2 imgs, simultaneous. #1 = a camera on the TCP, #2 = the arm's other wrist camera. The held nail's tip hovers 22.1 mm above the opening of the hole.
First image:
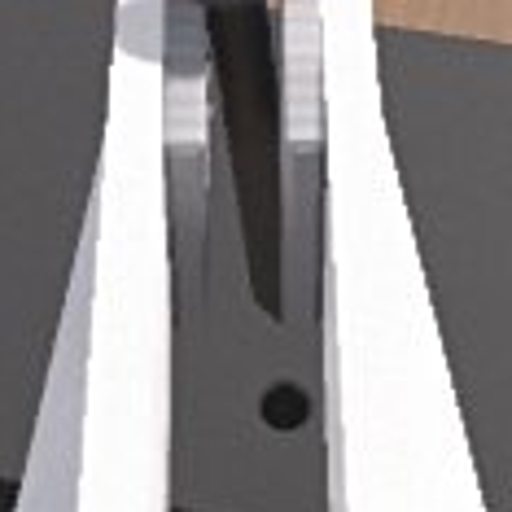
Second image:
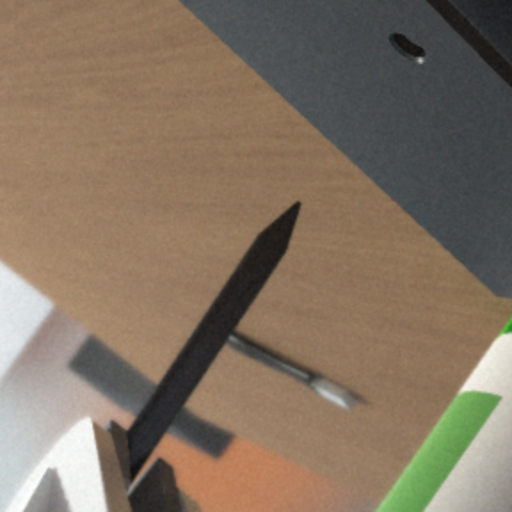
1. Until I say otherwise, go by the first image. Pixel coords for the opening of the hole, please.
(284, 406)
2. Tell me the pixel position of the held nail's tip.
(280, 319)
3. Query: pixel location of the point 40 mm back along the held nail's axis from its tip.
(243, 55)
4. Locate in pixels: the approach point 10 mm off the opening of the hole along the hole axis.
(282, 361)
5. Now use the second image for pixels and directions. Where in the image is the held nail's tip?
(299, 202)
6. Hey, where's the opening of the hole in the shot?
(407, 48)
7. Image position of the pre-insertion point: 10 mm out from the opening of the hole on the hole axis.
(357, 118)
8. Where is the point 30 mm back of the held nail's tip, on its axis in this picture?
(148, 429)
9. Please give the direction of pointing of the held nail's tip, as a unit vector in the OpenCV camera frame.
[0.56, -0.83, 0.08]
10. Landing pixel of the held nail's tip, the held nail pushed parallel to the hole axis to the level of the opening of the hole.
(413, 44)
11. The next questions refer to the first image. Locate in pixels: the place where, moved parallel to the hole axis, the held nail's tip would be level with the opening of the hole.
(285, 423)
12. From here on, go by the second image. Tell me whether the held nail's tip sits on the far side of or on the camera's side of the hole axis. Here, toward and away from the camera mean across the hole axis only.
Camera's side
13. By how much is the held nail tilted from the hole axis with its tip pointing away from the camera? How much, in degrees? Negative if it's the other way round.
0
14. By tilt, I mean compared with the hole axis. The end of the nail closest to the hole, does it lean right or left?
It leans left.
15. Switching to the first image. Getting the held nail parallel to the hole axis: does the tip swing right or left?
Left
